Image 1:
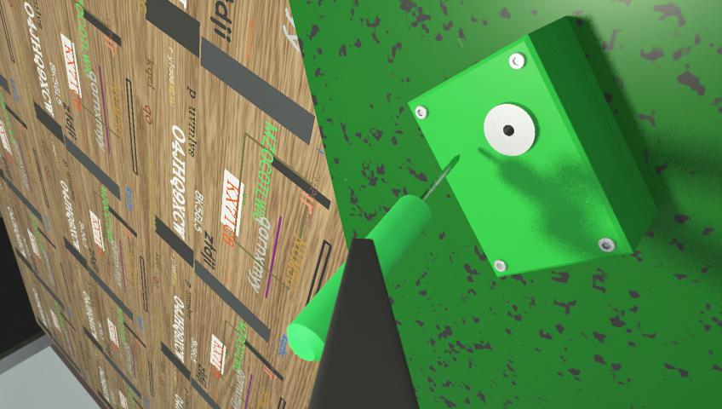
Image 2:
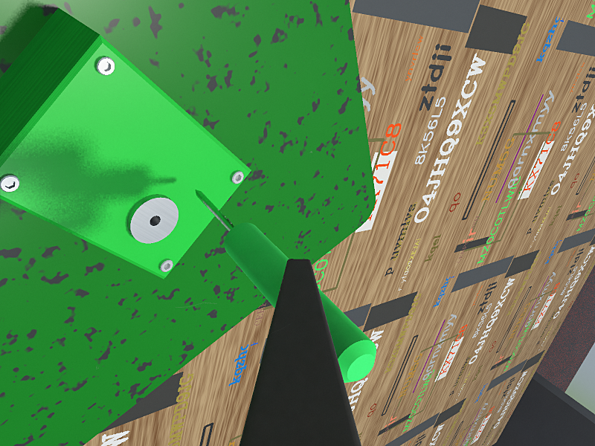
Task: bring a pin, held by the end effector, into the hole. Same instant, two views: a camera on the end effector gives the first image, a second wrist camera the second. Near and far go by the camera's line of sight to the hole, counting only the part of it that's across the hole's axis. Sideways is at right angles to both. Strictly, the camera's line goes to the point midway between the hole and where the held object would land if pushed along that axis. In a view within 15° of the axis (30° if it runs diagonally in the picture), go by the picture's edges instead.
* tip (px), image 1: (459, 154)
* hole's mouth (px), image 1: (508, 130)
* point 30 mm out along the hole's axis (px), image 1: (462, 164)
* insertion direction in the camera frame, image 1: [0.62, -0.41, 0.66]
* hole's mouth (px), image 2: (155, 220)
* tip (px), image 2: (195, 190)
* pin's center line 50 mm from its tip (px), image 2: (267, 266)
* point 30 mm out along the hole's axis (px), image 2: (201, 267)
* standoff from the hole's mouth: 0.64 cm
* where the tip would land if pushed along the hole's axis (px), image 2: (185, 181)
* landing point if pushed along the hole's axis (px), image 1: (468, 148)

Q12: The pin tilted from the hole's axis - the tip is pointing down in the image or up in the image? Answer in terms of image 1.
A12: up

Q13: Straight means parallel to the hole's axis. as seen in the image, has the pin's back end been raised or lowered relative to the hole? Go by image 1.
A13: it's been lowered.

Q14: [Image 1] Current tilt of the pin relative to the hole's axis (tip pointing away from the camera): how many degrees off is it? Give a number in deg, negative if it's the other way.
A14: 1

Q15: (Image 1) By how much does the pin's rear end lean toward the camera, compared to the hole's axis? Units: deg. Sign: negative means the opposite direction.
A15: 1

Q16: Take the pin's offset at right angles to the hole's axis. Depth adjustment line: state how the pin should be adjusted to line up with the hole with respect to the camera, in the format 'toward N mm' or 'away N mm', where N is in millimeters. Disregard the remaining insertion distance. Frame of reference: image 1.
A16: toward 16.4 mm
